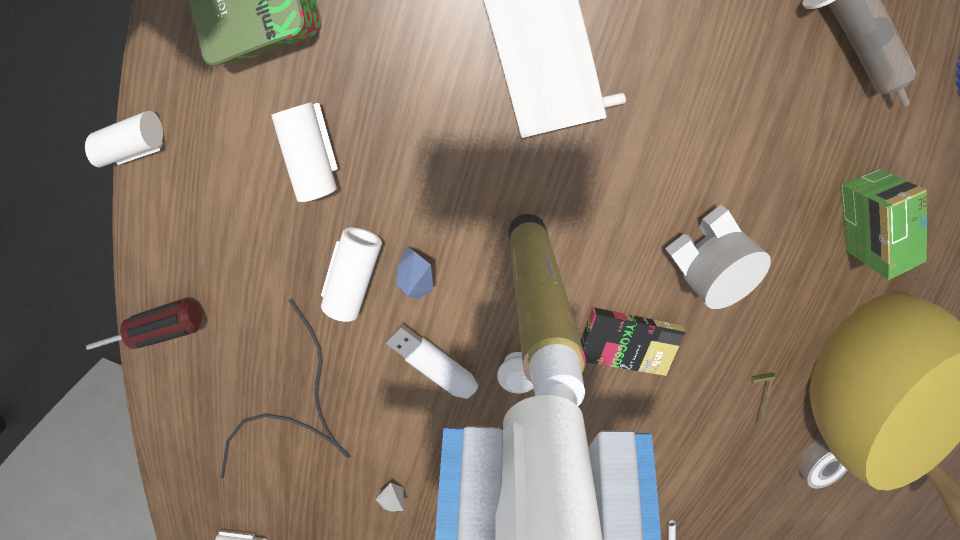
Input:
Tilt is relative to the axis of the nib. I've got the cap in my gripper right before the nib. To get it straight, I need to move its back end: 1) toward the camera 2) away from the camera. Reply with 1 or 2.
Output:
1

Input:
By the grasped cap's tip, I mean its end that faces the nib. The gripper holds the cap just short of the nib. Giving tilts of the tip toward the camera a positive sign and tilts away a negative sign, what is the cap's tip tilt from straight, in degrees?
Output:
+6°

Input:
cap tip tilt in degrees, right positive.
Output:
2

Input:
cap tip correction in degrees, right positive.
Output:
-2

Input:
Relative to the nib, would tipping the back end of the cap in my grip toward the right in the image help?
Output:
Yes

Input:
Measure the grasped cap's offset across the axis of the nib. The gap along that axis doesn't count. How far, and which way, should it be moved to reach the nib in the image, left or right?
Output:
5 mm right
